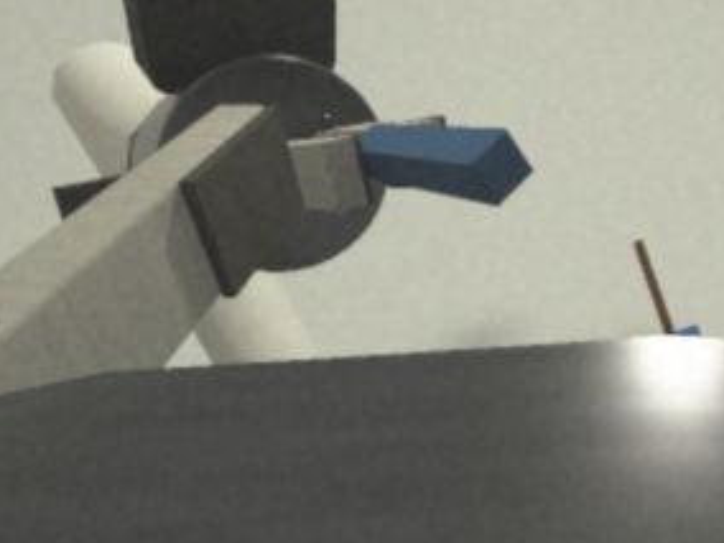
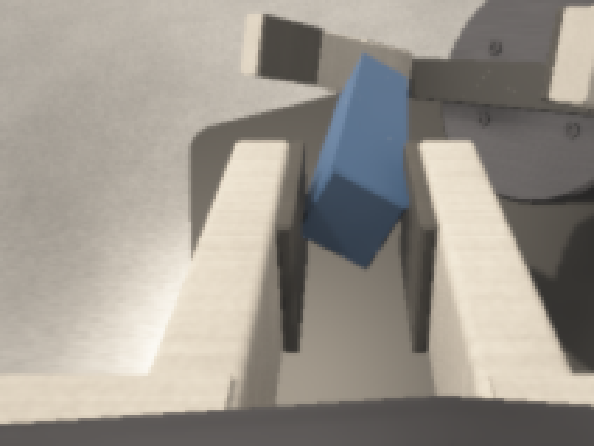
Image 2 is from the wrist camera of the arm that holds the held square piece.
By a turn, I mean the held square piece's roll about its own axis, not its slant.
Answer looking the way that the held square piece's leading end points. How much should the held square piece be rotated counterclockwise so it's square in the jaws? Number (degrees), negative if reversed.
28
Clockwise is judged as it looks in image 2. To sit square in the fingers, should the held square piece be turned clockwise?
no
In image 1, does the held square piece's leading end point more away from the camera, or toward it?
toward
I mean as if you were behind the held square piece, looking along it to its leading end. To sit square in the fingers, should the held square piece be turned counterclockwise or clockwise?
counterclockwise
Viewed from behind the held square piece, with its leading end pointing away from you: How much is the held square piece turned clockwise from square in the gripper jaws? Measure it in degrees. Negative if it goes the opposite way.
28
